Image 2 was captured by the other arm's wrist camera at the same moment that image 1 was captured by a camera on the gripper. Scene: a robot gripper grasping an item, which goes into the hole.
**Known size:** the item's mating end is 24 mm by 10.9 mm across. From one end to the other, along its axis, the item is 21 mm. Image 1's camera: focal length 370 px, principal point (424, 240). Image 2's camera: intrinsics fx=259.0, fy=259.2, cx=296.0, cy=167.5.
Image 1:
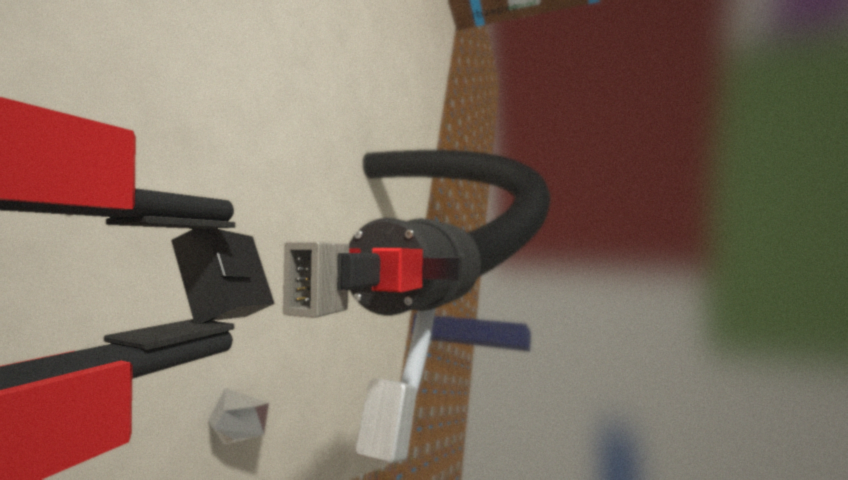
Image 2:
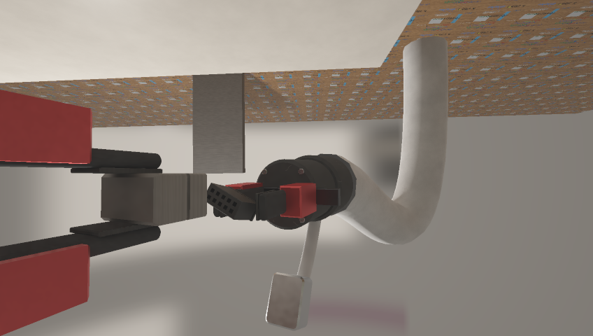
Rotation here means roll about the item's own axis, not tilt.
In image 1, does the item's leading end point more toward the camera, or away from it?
Away

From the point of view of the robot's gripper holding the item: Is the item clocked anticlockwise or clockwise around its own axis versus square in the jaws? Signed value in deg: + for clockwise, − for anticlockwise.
-24
